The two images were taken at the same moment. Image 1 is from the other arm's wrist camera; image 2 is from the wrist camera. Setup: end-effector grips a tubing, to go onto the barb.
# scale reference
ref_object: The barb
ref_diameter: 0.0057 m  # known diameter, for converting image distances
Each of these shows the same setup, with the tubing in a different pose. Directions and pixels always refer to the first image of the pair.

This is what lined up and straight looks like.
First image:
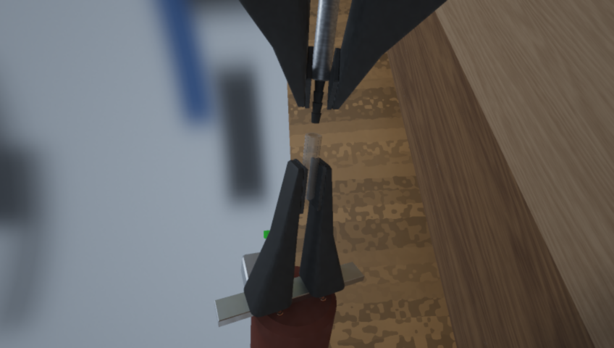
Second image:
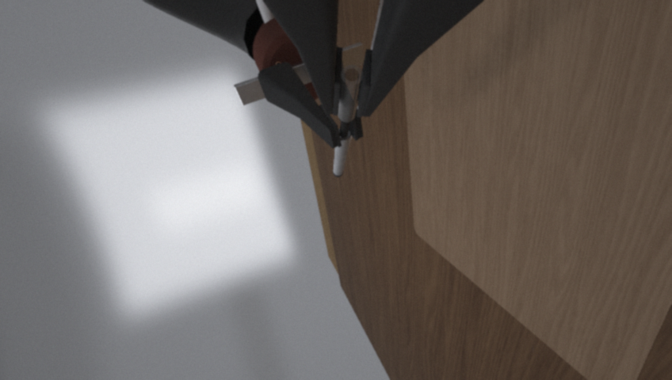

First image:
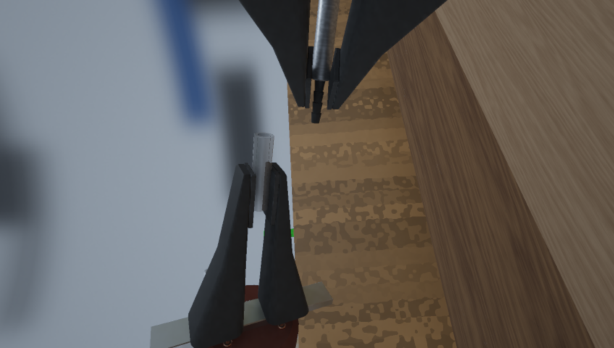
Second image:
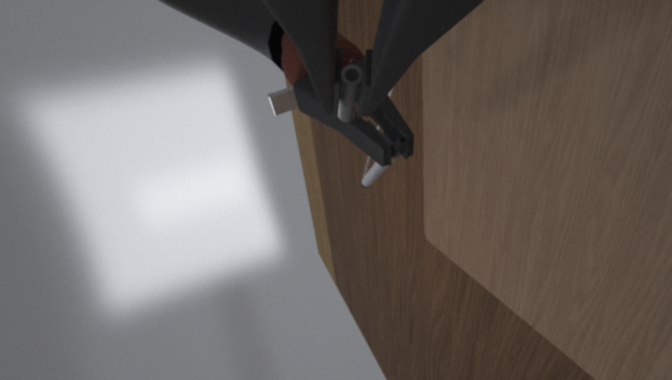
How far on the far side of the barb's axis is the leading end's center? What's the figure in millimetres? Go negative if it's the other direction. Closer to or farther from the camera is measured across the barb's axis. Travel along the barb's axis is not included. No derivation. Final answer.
-23

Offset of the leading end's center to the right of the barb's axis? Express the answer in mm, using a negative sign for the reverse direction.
-25

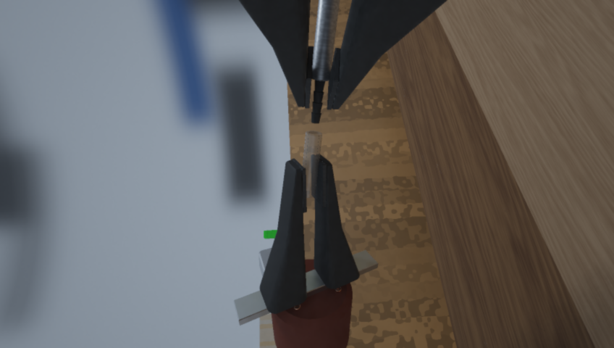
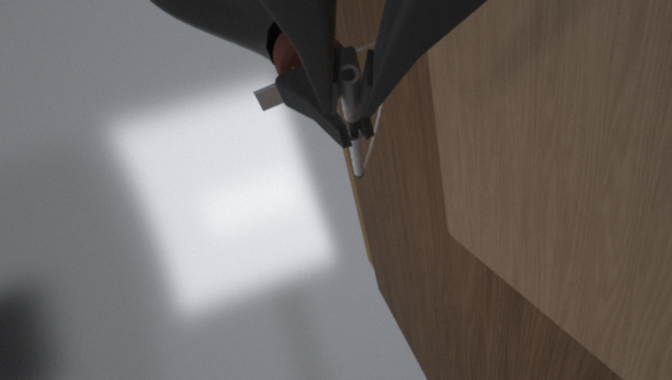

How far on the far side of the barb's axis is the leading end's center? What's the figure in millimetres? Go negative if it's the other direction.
0

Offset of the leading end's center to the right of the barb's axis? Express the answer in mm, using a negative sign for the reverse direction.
0
